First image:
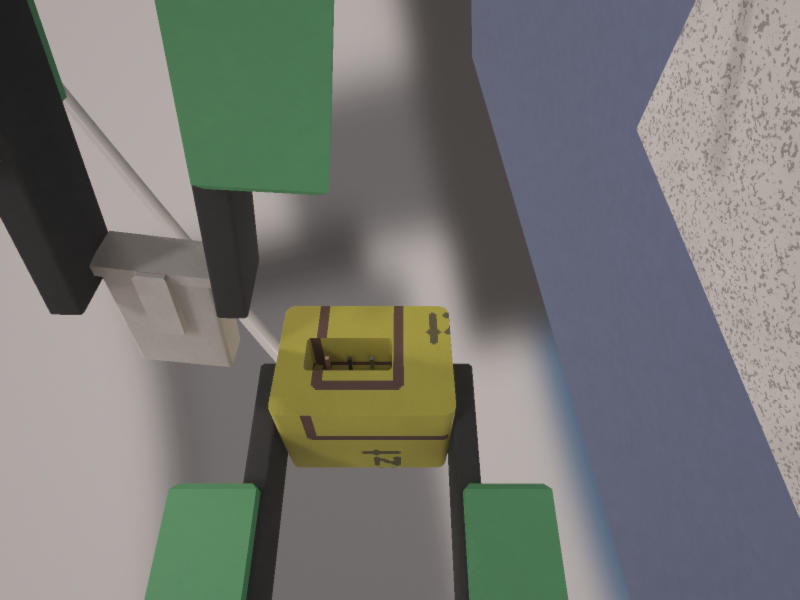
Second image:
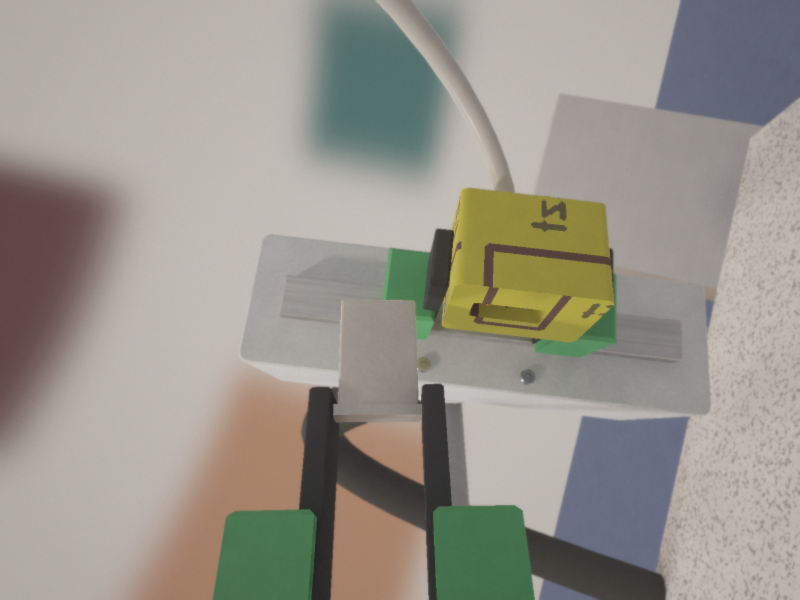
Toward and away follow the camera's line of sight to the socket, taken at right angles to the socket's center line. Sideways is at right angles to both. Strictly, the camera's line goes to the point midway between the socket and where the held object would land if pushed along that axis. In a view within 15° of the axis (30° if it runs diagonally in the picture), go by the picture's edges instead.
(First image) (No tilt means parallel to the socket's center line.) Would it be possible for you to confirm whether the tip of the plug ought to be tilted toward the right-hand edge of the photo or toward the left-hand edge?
It ought to be tilted toward the right-hand edge.
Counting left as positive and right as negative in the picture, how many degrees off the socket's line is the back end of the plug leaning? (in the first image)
-7°
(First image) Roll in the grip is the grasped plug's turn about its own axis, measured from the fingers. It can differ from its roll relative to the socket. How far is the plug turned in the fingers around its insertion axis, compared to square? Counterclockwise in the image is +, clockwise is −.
-6°
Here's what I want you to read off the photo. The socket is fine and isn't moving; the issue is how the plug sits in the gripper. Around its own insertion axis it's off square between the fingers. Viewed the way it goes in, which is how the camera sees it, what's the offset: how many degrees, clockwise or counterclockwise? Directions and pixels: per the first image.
6 degrees clockwise
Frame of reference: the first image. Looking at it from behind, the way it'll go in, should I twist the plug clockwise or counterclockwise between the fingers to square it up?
counterclockwise
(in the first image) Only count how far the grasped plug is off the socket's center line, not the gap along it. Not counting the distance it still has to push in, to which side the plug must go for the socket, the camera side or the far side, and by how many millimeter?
To the camera side, 12.0 mm.
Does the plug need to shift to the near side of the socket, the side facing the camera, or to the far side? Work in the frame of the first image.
near
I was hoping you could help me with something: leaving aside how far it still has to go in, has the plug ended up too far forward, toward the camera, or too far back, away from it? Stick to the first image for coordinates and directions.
back
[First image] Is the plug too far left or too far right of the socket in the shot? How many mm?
Left, 25.4 mm
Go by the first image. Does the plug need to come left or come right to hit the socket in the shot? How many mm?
Right, 25.4 mm
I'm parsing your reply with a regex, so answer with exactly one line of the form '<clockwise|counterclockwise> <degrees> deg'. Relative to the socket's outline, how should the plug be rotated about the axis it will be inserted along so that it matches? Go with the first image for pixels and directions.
counterclockwise 2 deg
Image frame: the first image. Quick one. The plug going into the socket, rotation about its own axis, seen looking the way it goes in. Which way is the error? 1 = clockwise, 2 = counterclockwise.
1
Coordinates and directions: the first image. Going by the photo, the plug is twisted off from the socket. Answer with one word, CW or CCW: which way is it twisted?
CW
